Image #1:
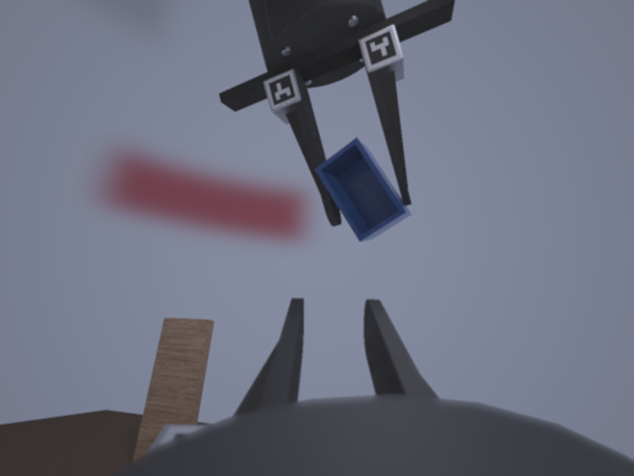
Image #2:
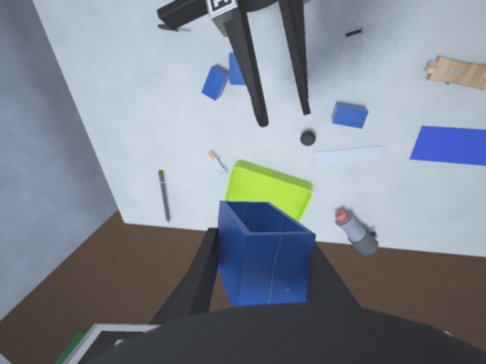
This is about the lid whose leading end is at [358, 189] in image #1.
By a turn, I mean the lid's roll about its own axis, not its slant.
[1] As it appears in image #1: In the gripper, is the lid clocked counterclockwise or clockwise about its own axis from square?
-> counterclockwise
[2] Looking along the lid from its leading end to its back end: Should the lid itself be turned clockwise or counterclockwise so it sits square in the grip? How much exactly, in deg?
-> clockwise, 17.1°
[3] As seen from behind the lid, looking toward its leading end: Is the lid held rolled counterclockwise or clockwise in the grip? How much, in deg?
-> clockwise, 17.1°
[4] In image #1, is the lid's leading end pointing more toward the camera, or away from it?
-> toward
